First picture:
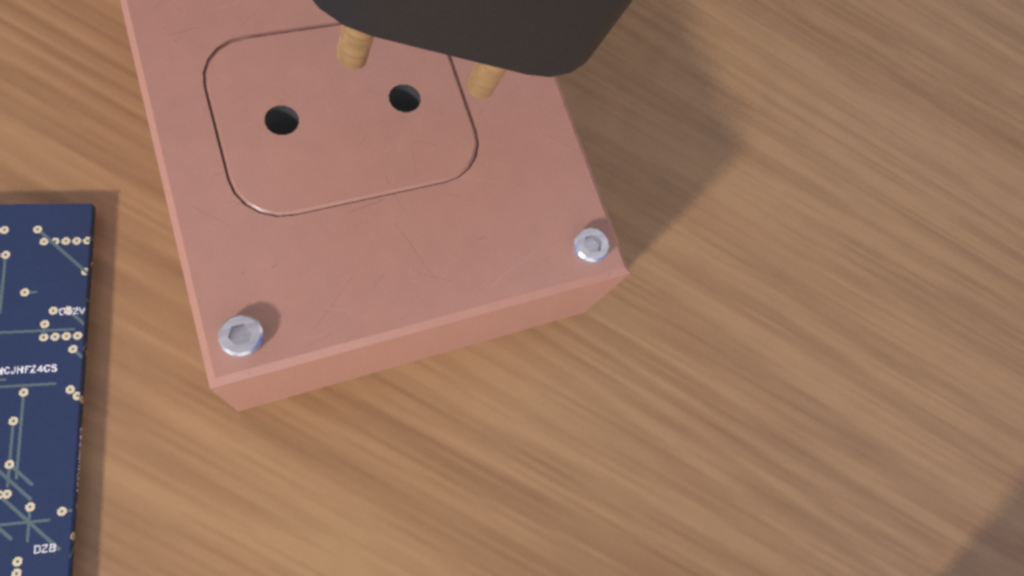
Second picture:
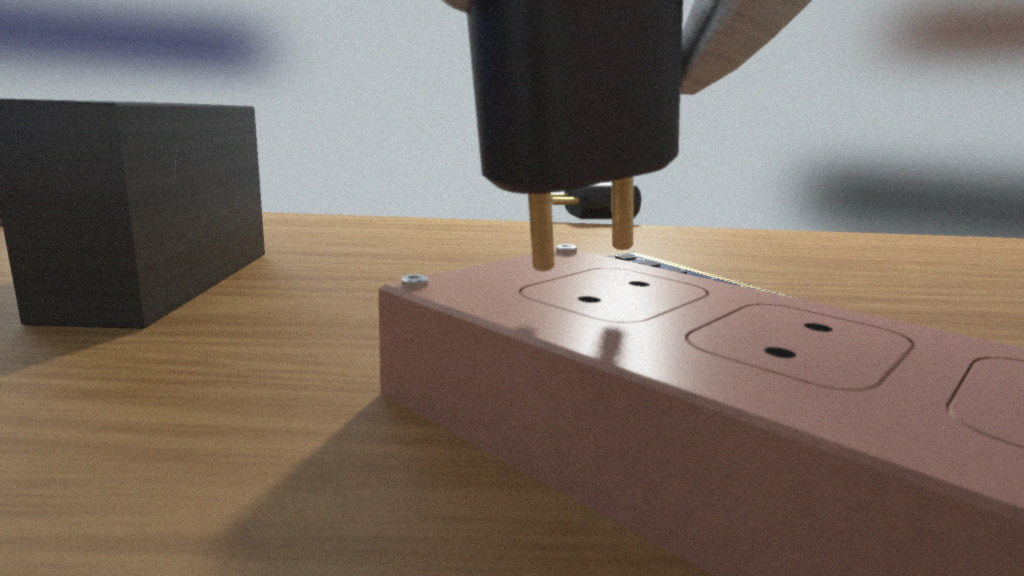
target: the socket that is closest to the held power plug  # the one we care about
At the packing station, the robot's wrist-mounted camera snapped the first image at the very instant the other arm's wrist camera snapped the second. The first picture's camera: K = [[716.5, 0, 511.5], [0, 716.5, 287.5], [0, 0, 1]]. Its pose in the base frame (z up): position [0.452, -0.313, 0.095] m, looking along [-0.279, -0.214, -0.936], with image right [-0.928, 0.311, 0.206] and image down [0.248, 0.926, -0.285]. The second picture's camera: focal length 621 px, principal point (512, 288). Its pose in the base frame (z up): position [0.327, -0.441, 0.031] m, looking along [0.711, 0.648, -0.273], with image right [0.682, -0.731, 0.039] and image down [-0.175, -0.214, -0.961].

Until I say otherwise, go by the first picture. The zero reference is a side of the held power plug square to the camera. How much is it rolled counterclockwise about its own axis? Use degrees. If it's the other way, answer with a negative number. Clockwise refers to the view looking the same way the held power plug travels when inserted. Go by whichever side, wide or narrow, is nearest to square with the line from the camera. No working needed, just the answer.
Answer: 15
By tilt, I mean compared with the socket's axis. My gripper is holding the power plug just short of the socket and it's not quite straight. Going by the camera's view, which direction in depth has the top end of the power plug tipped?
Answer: Away from the camera
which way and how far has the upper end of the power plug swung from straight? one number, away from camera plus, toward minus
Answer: +3°
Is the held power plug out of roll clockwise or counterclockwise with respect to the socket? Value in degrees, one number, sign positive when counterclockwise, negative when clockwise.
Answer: -20
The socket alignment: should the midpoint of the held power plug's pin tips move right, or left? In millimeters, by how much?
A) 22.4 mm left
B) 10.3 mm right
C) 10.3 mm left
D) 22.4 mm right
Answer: C
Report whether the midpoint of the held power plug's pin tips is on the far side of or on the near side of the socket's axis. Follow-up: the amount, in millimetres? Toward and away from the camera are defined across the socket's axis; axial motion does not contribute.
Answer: far side, 1.9 mm
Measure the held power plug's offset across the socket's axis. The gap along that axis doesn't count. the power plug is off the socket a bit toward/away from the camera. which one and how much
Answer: away, 1.9 mm
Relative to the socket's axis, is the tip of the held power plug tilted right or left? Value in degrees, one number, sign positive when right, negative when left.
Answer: -9
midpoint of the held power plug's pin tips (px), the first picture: (417, 73)
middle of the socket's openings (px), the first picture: (344, 108)
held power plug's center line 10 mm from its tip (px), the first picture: (435, 29)
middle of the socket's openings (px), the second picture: (615, 291)
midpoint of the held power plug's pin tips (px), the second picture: (584, 257)
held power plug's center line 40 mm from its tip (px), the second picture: (577, 46)
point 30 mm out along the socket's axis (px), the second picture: (627, 149)
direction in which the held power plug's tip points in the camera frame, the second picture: [0.07, 0.92, 0.39]
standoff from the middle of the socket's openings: 8.7 mm
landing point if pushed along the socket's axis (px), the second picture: (581, 298)
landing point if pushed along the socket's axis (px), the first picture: (412, 105)
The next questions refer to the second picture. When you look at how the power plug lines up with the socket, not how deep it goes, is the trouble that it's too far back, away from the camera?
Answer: No
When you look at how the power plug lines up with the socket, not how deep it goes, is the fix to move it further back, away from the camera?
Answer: Yes
